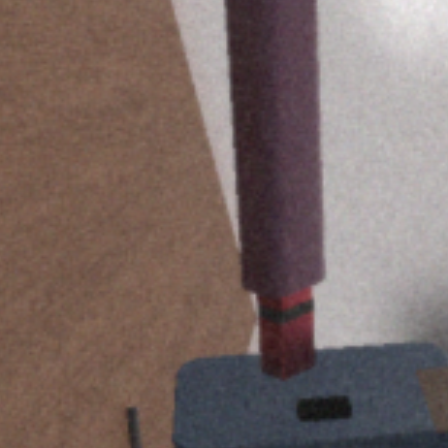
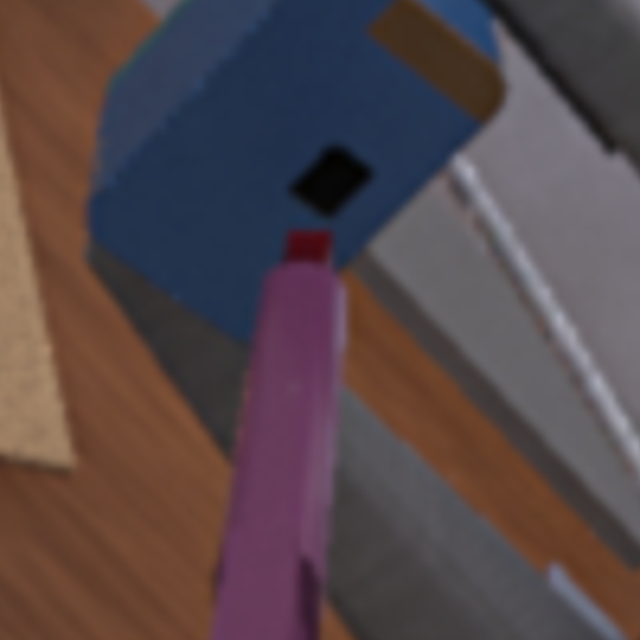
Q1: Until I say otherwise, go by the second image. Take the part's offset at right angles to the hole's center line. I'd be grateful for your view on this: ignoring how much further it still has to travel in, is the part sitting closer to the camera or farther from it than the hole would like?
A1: farther

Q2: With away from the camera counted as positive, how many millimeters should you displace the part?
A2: -3.4 mm

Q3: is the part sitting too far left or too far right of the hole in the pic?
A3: too far left

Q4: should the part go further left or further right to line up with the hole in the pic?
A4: further right

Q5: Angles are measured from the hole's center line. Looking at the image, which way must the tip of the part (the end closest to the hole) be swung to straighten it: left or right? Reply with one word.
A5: left

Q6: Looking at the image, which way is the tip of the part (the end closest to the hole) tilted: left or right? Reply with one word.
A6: right

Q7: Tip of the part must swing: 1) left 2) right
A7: 1

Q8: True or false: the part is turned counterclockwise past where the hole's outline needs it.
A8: True

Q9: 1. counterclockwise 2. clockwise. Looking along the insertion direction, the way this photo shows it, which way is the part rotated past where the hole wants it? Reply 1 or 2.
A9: 1

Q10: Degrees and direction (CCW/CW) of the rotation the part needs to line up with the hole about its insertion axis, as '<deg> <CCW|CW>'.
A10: 42 CW

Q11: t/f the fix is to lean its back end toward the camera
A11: false

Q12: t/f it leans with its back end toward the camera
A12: true
